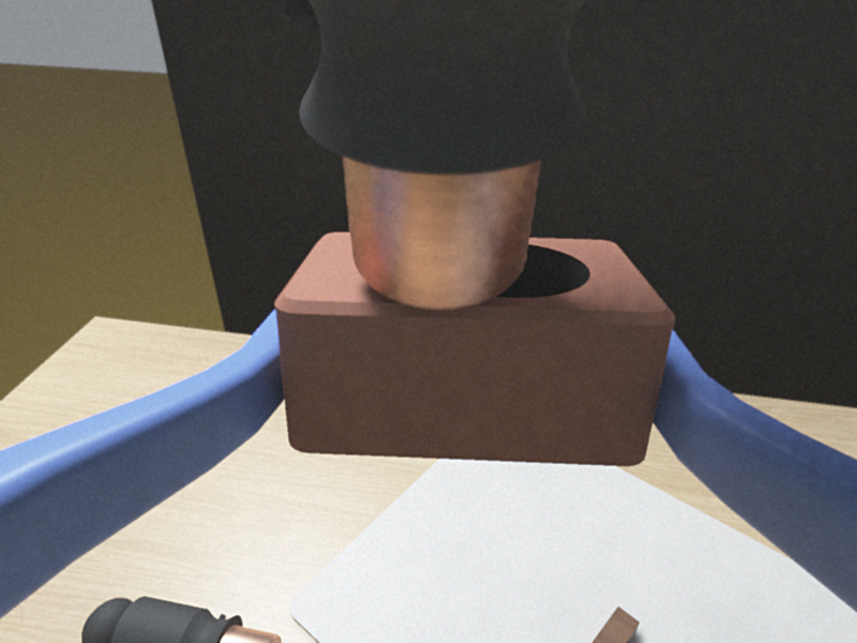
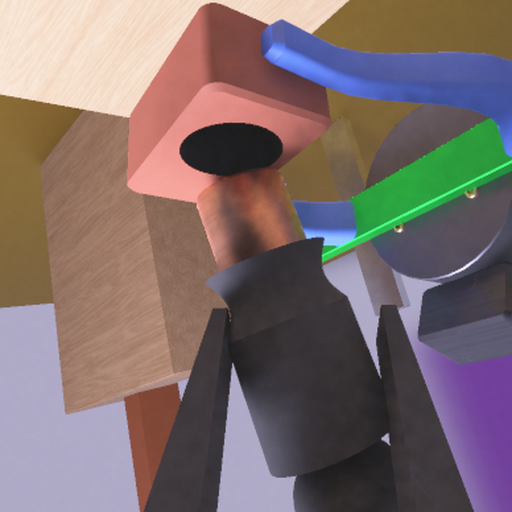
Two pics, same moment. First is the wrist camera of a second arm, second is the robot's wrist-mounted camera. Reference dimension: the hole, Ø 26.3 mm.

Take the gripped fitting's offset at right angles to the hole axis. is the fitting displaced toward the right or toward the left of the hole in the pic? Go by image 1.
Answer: toward the left
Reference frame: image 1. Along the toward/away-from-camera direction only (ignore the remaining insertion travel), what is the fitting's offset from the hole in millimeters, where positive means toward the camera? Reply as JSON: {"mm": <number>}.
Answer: {"mm": 8}
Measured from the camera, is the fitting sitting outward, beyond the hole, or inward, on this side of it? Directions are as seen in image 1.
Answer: Inward
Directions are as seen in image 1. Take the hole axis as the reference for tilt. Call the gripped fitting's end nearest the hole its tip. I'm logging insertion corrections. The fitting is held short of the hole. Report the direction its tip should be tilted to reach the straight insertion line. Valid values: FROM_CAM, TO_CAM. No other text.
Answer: TO_CAM
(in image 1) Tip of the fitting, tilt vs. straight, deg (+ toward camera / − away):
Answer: -18°
